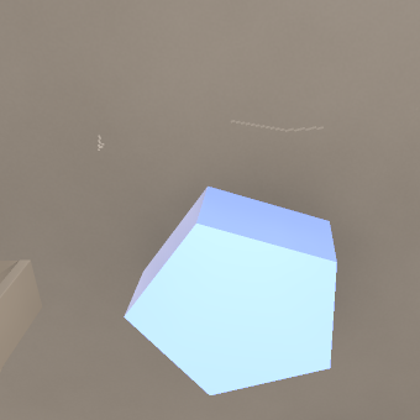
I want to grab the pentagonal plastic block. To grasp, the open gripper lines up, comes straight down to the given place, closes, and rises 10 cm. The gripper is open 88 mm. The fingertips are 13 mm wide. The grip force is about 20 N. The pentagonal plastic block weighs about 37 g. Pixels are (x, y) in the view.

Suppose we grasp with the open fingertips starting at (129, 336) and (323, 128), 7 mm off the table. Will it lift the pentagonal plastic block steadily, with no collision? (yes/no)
yes
